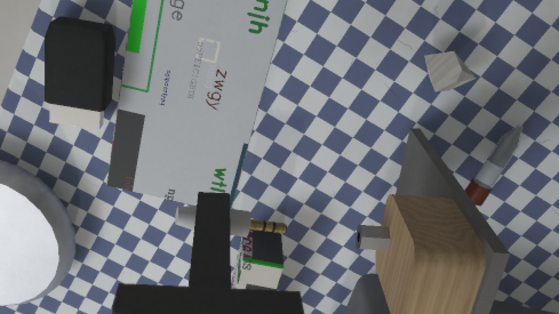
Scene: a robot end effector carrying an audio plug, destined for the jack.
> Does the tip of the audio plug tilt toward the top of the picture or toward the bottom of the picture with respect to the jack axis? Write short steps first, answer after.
Tip at (285, 228)
30 mm back along its center line: (201, 218)
If it were straight, that would be at (199, 222)
The difference has a component of 3.7 px toward the top of the picture
At about 2.94 px/mm, that's 3.7 / 2.94 = 1.3 mm
Its rear end leans asin(1.3 / 30) = 2° that way, so its tip points toward the bottom of the picture
Final answer: down
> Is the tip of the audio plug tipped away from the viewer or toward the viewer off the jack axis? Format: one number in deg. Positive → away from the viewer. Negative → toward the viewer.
15
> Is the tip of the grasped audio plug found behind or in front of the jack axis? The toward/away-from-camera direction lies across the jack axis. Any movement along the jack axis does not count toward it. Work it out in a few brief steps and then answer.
Tip at (285, 228), jack at (358, 236)
Gap along the axis ≈ 28.1 mm
Pushed straight in, it lands at (367, 233)
Its miss has a component of 8.2 px toward the viewer
Scale that way ≈ 0.63 px/mm
Offset = 8.2 / 0.63 = 13.0 mm
Final answer: in front
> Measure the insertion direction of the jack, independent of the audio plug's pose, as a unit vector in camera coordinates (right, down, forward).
[1.00, 0.07, -0.03]
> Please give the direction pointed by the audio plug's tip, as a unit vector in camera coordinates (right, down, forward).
[0.96, 0.11, 0.24]
